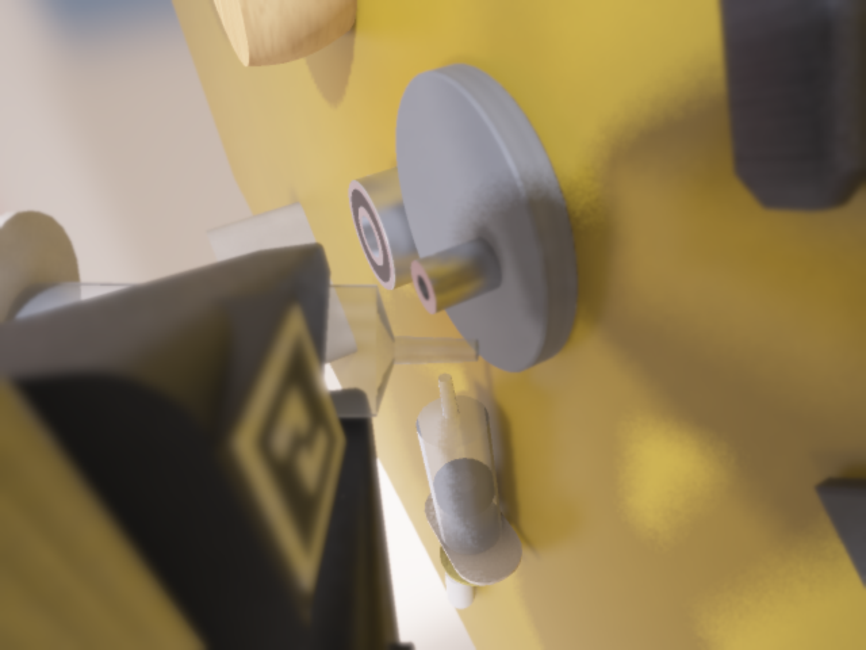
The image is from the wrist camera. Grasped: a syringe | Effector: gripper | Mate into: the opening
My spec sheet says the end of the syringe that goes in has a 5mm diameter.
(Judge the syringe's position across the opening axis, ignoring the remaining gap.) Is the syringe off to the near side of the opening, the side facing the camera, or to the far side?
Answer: near
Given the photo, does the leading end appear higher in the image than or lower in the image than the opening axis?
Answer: Lower
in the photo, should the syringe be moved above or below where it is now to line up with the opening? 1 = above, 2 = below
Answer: 1
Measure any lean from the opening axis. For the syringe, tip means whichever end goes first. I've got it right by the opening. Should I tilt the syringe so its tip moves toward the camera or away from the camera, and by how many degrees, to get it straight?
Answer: Tip away from the camera, 11°
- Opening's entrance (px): (423, 287)
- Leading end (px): (477, 350)
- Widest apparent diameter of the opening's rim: 28 px
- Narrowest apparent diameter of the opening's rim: 8 px
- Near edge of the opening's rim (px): (426, 285)
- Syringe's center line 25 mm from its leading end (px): (336, 350)
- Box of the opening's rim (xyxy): [417, 274, 429, 300]
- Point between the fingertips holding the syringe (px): (319, 337)
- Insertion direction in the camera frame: [0.89, -0.36, 0.28]
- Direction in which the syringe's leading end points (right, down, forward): [1.00, 0.00, 0.09]
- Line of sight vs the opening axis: 74°
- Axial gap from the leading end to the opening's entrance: 1.0 mm
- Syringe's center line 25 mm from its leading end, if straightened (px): (347, 405)
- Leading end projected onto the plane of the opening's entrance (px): (481, 348)
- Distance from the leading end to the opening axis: 25.4 mm
